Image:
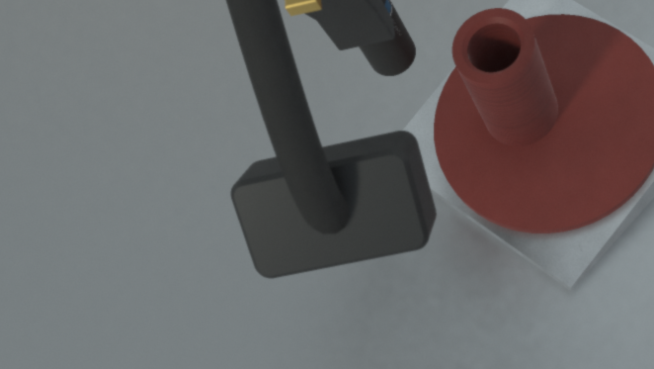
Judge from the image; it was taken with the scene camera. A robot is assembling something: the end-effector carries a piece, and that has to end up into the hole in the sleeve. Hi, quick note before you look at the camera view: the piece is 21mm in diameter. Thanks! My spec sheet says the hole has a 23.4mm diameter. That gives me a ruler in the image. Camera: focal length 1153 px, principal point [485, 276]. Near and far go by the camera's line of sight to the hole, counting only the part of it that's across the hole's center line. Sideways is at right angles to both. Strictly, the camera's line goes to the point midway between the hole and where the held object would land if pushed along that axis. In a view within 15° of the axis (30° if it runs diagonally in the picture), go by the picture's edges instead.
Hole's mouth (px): [493, 45]
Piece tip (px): [392, 54]
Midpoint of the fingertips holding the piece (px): [362, 2]
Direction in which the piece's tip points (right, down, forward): [0.21, 0.30, 0.93]
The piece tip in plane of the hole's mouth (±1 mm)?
Yes
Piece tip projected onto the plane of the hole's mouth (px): [392, 55]
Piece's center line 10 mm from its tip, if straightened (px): [386, 43]
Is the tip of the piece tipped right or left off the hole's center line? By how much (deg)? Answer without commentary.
0°
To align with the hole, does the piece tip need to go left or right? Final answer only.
Right
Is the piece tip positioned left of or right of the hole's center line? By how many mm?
Left, 40 mm
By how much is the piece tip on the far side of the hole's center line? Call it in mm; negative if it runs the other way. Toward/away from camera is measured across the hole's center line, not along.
19
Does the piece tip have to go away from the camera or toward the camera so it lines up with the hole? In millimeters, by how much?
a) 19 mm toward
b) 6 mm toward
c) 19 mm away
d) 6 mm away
a
